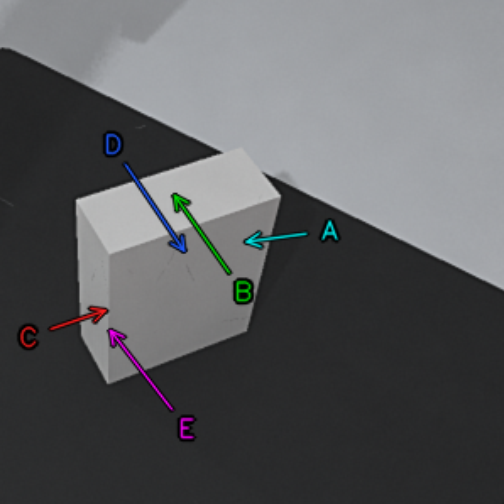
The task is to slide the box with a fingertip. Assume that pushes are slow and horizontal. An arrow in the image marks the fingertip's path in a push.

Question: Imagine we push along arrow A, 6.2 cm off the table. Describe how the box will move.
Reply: It slides along with almost no turn.
